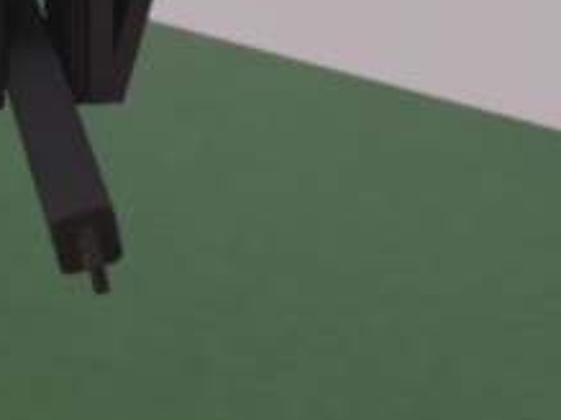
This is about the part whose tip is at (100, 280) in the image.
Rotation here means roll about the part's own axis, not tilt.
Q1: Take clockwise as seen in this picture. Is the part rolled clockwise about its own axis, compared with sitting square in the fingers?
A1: no
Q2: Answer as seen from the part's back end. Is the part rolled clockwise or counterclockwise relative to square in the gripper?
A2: clockwise
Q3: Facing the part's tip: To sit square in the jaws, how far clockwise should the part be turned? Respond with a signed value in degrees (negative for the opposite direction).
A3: 12.7
